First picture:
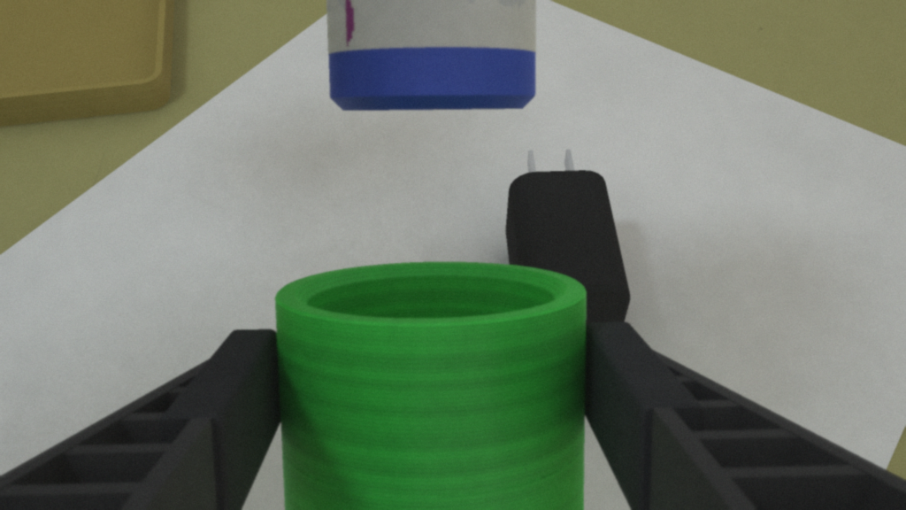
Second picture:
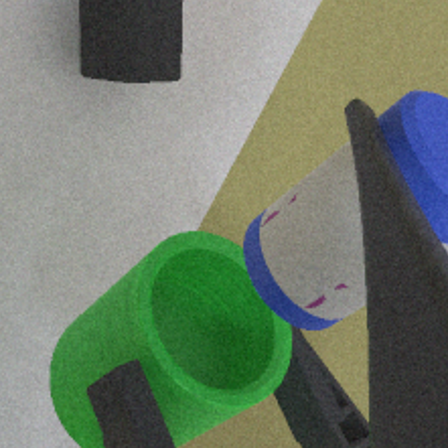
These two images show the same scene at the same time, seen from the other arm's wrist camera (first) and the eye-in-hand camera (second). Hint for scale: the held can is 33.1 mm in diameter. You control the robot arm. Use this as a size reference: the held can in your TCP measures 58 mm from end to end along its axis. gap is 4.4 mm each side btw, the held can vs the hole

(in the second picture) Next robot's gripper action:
It's lined up and straight, so guide it straight in.
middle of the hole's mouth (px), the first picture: (431, 287)
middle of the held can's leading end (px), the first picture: (433, 109)
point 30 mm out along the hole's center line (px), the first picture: (427, 107)
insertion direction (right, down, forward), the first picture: [0.01, 0.99, 0.16]
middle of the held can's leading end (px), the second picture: (291, 272)
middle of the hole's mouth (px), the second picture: (220, 312)
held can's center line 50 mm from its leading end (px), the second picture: (435, 169)
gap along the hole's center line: 29.6 mm
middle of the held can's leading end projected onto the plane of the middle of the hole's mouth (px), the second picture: (225, 318)
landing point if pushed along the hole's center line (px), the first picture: (436, 289)
